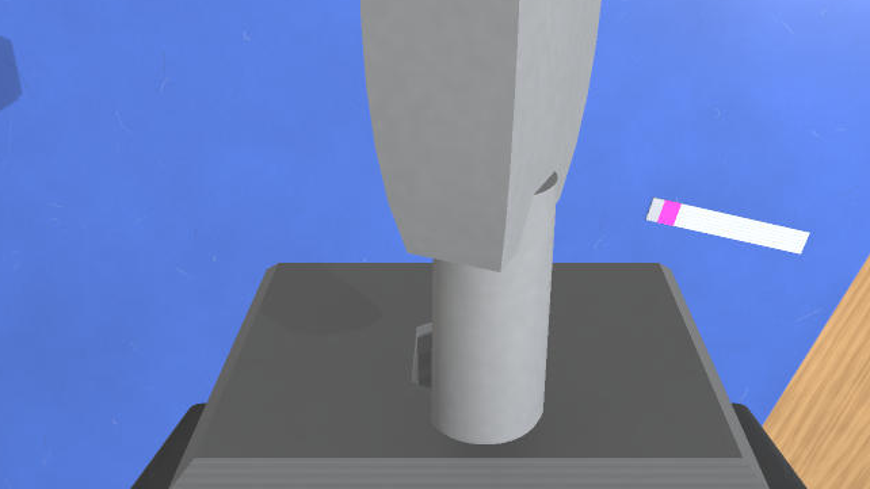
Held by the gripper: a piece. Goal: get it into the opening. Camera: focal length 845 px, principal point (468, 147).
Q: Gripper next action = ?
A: Roll the piece 22° counterclockwise, as seen from its tail end. Shift the piece 2.1 mm left and 8.2 mm to the far side. Then push it straight in.

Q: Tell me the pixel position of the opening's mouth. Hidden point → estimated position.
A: (450, 352)

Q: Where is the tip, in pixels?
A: (482, 406)

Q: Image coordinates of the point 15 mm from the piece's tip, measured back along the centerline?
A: (490, 173)

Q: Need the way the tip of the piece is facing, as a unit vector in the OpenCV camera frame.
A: [-0.02, 0.94, 0.33]

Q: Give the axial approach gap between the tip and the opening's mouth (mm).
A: 1.9

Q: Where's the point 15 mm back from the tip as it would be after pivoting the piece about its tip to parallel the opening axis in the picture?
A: (484, 177)

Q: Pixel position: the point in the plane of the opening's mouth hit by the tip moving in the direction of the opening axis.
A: (482, 431)

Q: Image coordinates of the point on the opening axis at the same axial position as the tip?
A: (450, 329)
